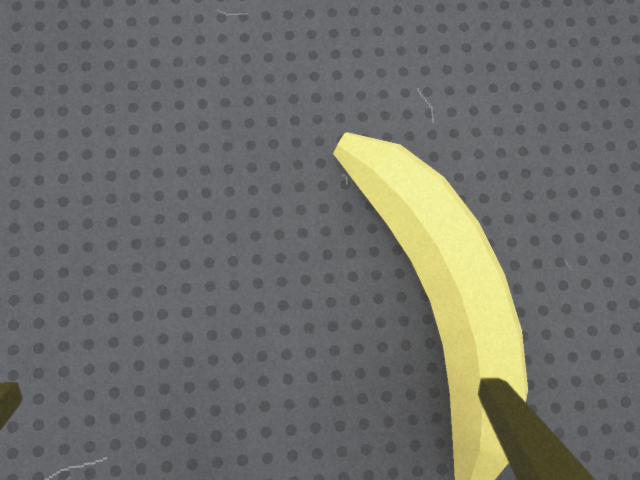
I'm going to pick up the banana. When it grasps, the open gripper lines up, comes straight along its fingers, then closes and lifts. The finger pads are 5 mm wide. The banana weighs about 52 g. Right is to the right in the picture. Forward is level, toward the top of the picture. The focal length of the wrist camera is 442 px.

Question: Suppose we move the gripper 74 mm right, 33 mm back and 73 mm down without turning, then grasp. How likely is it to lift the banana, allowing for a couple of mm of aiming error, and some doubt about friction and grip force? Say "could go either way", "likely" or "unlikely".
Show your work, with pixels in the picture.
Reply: Open fingertips: (362, 440) and (608, 437)
Their height above the table: 6 mm
Way in: clear.
The fingers overlap it by 12 mm from their tips.
Width at the pads: 22 mm
Once gripped, the pads press on it about 5° from head-on.
Weight: about 52 g
Center of mass: (452, 292)
The pads can hold that.
Answer: likely

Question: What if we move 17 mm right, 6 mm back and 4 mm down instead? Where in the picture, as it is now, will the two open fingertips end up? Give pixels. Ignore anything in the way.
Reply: (117, 418) and (555, 412)

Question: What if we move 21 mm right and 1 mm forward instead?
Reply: (132, 384) and (583, 379)

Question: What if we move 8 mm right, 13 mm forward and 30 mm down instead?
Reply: (127, 315) and (462, 313)
